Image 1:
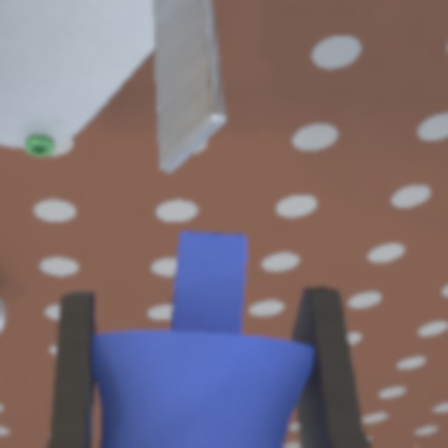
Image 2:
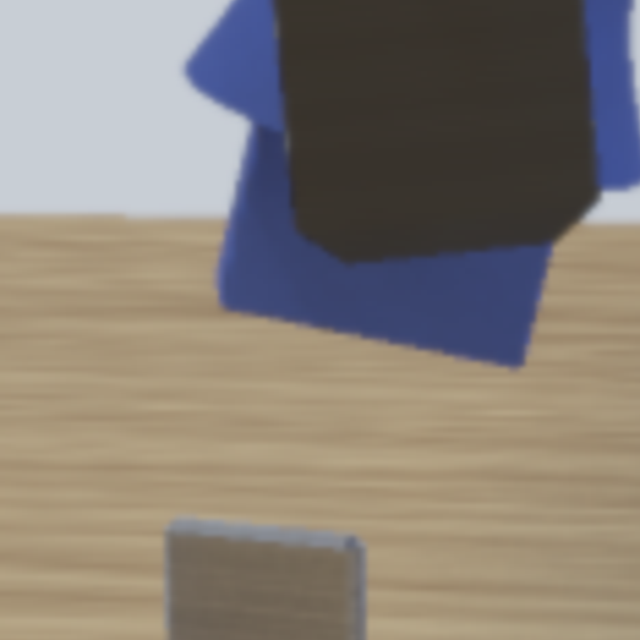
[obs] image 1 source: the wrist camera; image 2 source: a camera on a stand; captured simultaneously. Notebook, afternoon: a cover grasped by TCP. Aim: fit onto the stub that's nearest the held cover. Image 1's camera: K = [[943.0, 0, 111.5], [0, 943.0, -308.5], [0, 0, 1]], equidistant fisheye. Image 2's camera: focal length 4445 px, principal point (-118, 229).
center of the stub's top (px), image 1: (192, 147)
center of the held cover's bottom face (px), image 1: (209, 254)
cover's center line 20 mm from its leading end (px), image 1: (193, 433)
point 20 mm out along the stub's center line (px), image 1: (203, 307)
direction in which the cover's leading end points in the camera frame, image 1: [0.12, -0.63, 0.77]
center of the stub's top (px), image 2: (263, 527)
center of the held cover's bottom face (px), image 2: (367, 323)
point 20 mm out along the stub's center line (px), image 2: (258, 154)
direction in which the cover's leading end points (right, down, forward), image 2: [-0.19, 0.94, 0.26]
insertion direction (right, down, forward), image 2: [0.03, 0.99, 0.14]
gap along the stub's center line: 10.7 mm
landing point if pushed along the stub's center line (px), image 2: (369, 519)
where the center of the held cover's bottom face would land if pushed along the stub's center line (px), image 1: (202, 175)

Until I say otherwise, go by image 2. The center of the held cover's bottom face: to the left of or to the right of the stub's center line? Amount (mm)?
right, 5.6 mm

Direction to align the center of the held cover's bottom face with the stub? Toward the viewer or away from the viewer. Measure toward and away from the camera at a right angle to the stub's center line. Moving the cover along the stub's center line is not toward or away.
toward

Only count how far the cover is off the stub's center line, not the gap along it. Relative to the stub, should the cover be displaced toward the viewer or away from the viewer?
Toward the viewer

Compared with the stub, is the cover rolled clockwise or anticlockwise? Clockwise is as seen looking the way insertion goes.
anticlockwise

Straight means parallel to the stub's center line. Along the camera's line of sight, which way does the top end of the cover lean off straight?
Toward the camera

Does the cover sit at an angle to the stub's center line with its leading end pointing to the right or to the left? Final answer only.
left

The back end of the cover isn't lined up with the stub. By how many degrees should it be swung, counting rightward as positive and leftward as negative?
-13°

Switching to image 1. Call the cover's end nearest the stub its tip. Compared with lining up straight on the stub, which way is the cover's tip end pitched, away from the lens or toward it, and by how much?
Toward the lens, 12°

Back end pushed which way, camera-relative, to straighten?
Toward the camera.
